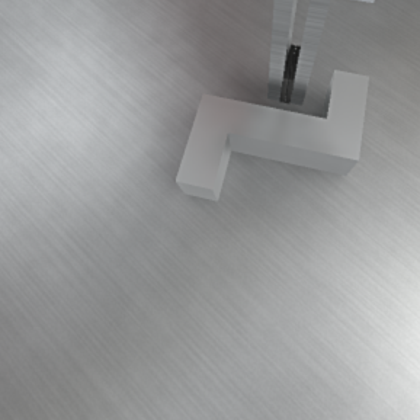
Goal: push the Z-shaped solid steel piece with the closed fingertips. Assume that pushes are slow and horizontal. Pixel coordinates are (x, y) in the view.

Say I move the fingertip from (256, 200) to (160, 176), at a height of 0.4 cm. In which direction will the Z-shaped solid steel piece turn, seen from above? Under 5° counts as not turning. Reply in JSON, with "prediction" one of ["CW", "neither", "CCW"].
{"prediction": "CW"}
